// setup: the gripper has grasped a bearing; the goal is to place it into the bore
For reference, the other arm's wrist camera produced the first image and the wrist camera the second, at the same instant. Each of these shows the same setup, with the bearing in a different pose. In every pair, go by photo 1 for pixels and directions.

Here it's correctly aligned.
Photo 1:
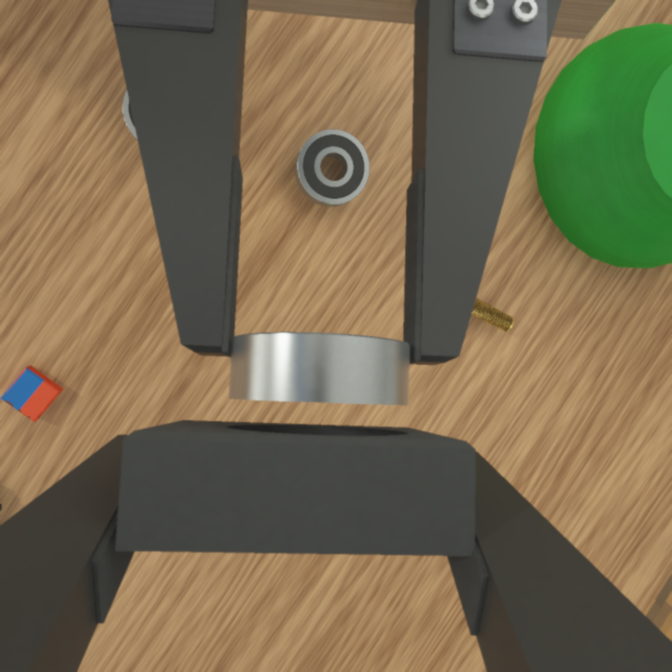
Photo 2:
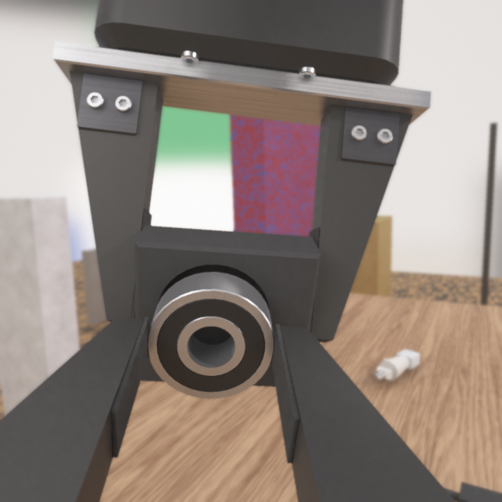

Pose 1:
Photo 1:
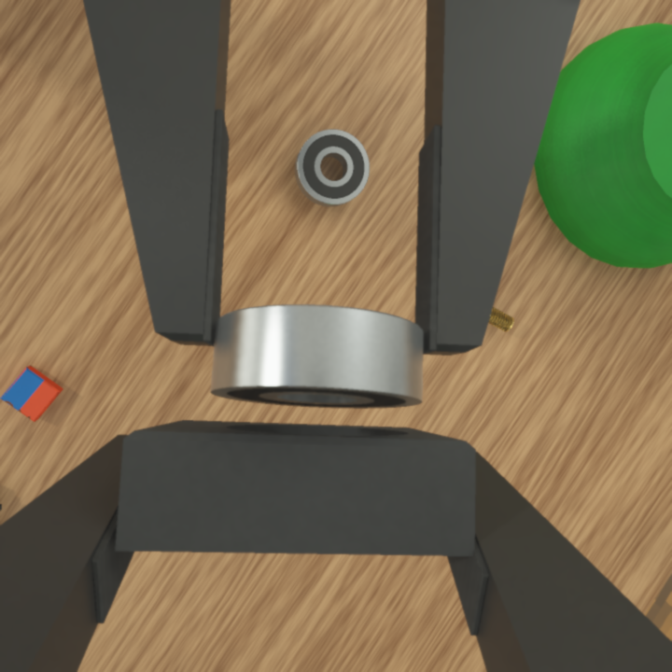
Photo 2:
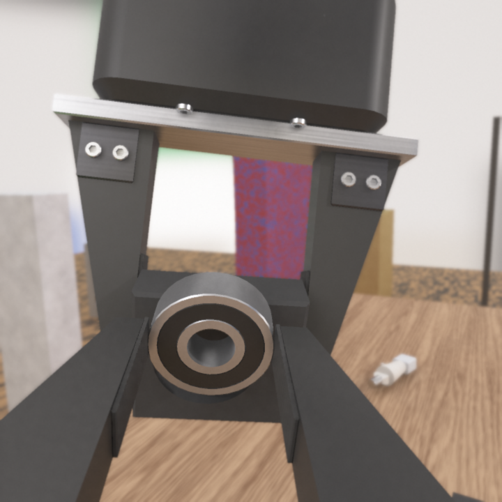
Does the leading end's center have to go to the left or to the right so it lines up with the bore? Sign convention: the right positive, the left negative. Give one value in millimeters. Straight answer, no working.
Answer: 0
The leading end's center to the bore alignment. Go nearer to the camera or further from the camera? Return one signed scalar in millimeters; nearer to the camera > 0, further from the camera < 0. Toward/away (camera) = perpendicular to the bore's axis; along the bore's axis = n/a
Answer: -16
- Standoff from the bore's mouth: 5 mm

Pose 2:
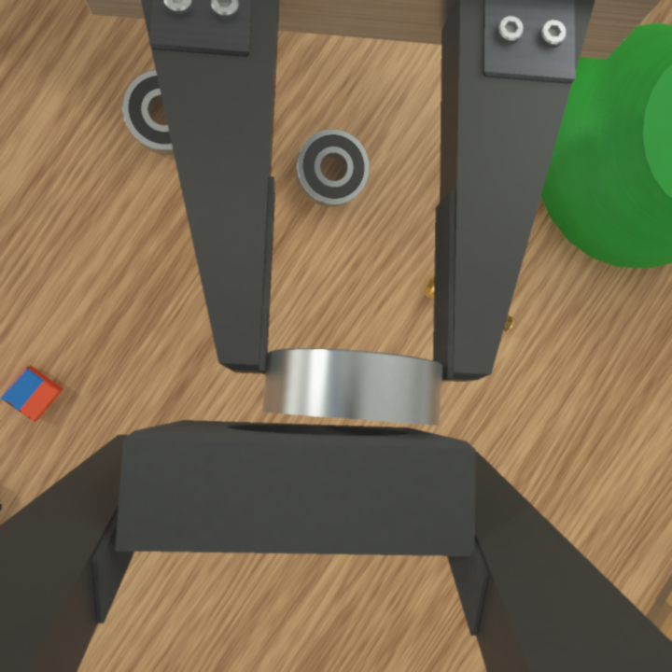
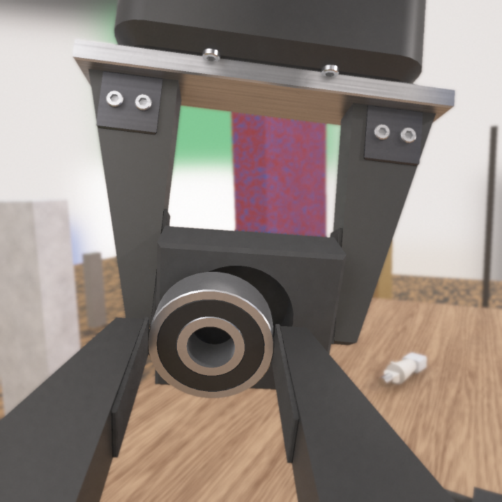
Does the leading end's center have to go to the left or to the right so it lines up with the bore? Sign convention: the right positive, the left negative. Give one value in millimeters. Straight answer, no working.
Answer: -6
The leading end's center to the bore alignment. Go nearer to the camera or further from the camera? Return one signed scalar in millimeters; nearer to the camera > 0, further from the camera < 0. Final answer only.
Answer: +2
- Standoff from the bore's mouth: 2 mm

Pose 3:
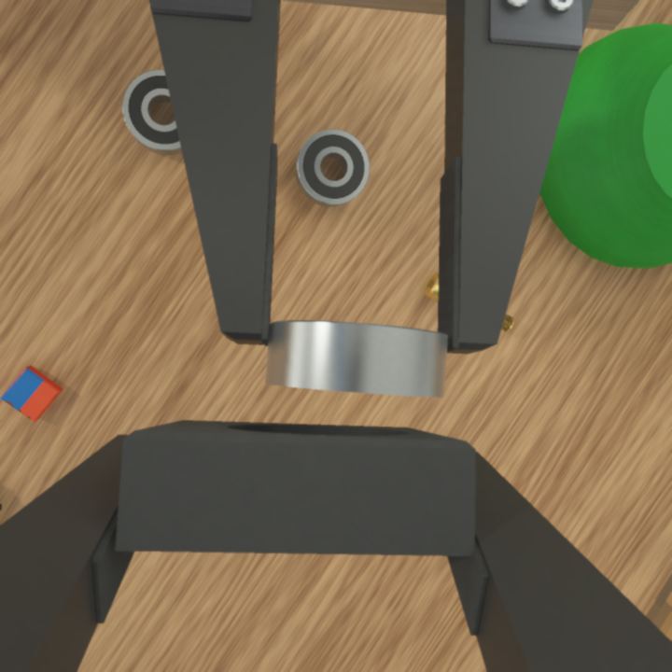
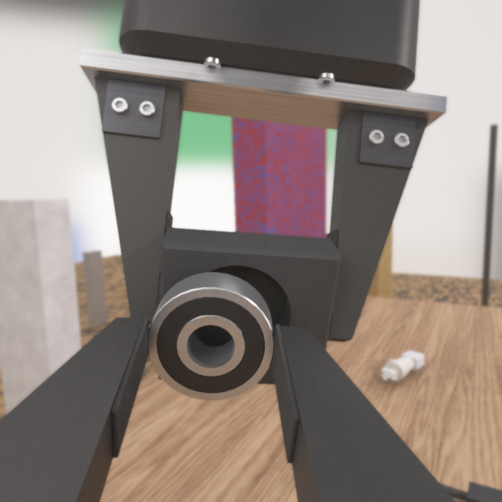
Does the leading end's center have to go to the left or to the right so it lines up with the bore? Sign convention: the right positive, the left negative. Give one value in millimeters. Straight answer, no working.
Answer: -6
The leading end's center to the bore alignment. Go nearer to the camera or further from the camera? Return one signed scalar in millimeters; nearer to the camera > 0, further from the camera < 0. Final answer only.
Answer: 0
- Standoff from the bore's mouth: 7 mm

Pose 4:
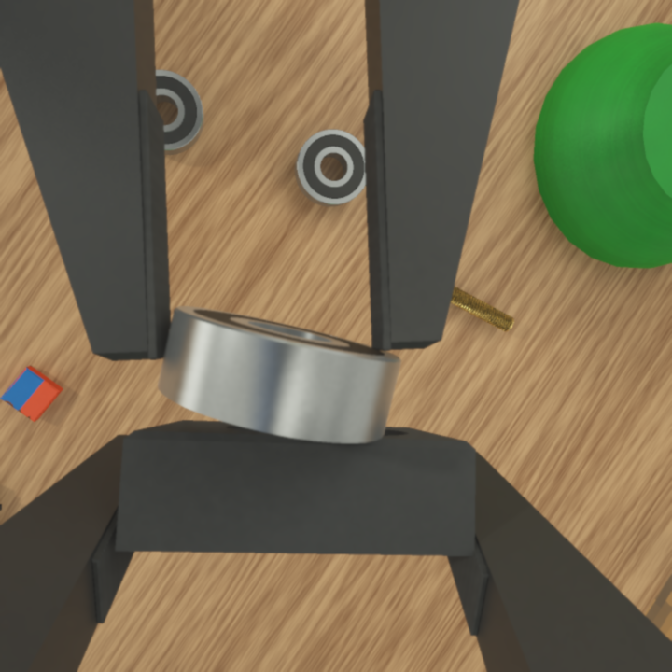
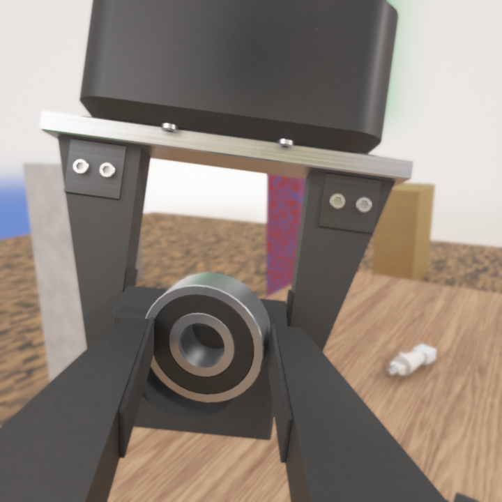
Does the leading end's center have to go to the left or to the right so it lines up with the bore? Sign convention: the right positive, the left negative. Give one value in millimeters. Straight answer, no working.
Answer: +7
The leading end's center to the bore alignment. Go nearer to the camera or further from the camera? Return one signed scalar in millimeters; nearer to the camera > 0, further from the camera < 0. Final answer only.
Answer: -22
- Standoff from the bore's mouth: 4 mm
